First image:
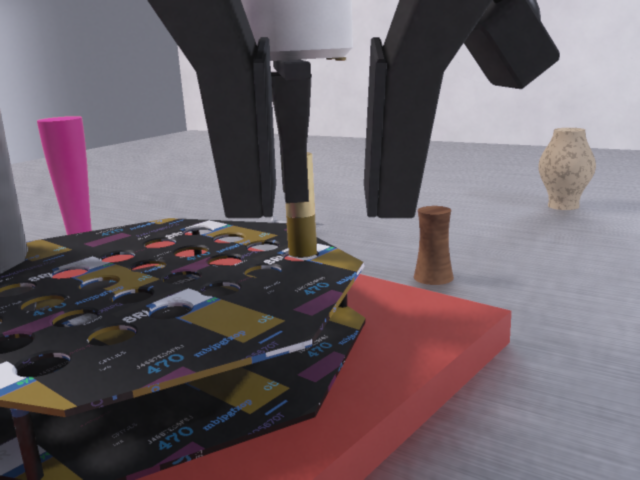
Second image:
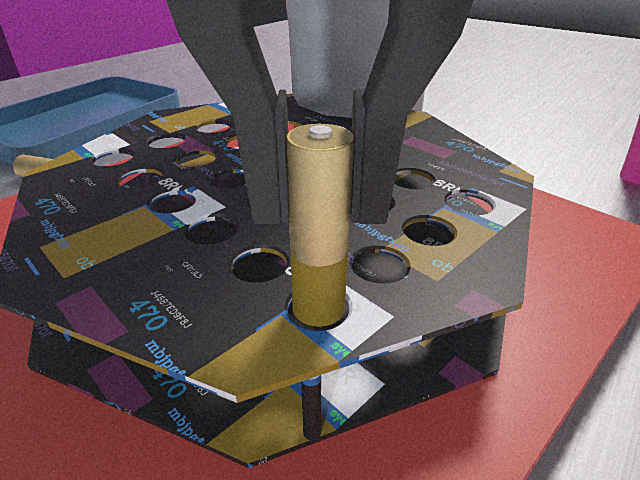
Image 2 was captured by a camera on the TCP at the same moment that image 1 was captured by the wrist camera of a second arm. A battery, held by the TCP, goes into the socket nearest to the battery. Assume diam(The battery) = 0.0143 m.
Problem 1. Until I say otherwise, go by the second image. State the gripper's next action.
Shift the battery 1.2 mm away from the viewer. Then guide it straight in.
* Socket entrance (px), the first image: (300, 254)
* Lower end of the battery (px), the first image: (302, 253)
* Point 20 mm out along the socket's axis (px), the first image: (298, 215)
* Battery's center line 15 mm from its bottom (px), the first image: (301, 224)
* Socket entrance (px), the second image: (318, 305)
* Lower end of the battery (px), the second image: (318, 308)
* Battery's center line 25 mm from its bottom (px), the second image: (319, 233)
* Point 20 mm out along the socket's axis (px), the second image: (318, 247)
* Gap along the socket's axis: 0.2 mm
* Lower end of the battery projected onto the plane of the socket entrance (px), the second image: (318, 308)
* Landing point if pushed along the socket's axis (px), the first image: (302, 254)
